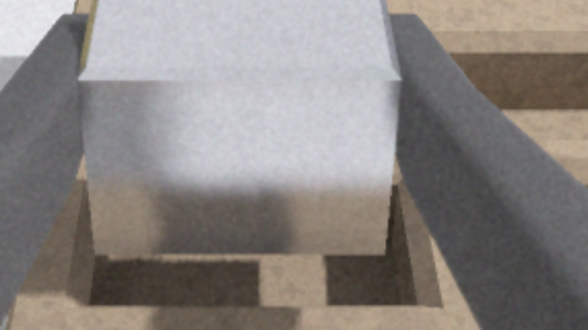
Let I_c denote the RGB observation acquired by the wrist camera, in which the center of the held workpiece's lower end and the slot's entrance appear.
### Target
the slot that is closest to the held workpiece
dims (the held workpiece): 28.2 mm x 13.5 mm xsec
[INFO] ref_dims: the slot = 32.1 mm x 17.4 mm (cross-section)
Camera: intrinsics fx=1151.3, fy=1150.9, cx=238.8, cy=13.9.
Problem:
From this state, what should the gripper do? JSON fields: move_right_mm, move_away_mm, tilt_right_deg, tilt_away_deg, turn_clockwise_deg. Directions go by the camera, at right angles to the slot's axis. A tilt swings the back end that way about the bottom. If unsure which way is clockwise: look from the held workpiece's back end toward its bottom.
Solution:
{"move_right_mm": 1.3, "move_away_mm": -0.9, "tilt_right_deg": 0, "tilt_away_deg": 0, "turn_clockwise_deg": 0}
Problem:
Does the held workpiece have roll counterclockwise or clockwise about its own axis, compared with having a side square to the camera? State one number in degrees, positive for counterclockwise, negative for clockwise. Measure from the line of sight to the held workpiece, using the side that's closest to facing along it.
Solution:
0
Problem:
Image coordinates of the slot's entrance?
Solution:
(252, 227)
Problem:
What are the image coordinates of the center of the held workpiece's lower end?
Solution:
(239, 212)
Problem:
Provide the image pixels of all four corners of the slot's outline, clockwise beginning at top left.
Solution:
(104, 170), (399, 170), (419, 292), (86, 292)
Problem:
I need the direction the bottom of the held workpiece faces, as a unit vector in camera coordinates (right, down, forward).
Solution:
[0.00, 0.83, 0.56]
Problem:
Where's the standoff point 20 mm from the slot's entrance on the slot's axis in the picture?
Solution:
(253, 72)
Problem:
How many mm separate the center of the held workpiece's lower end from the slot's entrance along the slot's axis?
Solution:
1.3 mm
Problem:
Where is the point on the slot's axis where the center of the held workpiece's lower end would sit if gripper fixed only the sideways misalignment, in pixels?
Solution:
(252, 218)
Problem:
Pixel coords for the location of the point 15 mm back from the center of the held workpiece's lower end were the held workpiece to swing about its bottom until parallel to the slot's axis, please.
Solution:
(239, 97)
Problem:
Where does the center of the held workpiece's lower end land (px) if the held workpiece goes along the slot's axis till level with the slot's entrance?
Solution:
(239, 221)
